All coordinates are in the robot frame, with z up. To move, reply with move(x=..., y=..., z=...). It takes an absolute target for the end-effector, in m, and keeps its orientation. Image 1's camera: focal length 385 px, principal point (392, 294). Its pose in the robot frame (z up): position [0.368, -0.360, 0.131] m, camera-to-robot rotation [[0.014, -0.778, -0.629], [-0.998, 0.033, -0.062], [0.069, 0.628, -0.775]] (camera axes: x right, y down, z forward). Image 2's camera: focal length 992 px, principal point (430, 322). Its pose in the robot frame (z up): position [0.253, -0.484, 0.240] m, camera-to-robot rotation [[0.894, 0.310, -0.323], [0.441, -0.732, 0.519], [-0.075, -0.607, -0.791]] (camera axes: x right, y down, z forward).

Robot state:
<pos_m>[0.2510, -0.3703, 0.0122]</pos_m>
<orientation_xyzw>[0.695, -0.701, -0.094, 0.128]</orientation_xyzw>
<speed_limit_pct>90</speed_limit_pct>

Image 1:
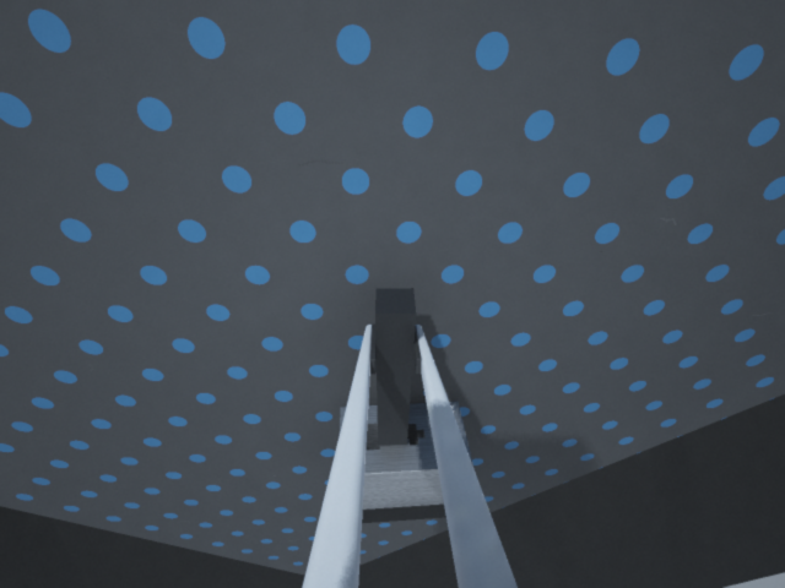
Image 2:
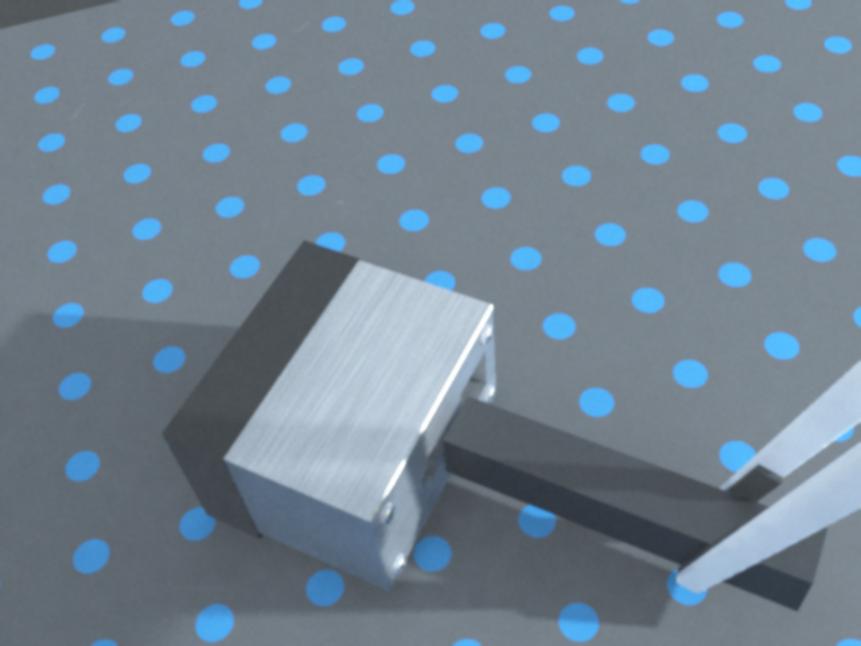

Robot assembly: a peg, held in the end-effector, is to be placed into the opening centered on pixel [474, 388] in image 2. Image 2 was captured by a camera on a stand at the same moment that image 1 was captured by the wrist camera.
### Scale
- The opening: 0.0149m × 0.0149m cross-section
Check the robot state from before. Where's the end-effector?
[0.2510, -0.3703, 0.0122]
